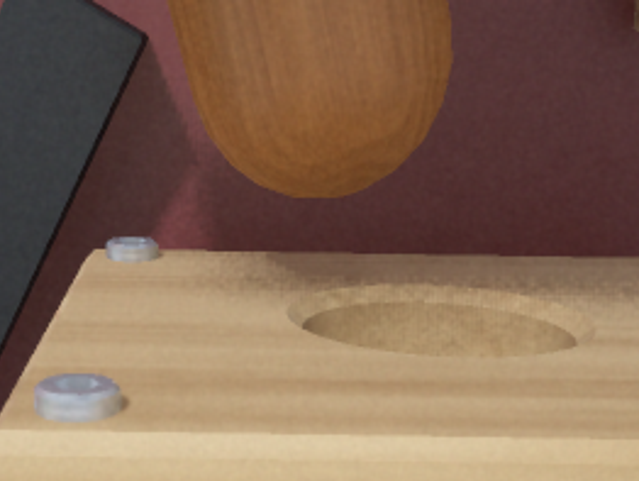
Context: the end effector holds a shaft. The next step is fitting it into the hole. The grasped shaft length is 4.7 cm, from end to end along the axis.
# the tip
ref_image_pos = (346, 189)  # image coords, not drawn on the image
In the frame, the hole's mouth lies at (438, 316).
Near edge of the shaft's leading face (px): (345, 195)
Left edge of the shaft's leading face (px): (322, 195)
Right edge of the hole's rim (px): (578, 323)
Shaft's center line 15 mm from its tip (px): (308, 10)

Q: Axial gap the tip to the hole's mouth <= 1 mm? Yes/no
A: No
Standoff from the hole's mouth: 9 mm
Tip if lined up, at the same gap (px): (450, 209)
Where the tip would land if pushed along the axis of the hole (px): (339, 288)

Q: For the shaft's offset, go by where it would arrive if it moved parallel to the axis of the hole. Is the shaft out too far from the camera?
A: Yes

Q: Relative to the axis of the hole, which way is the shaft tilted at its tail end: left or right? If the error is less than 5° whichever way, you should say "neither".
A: Left

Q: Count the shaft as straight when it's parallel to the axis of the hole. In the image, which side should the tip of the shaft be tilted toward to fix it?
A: Left

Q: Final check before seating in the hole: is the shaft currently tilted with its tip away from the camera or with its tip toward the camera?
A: It is tilted with its tip 6° away from the camera.

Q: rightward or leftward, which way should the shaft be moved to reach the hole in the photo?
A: rightward
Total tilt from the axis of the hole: 17°
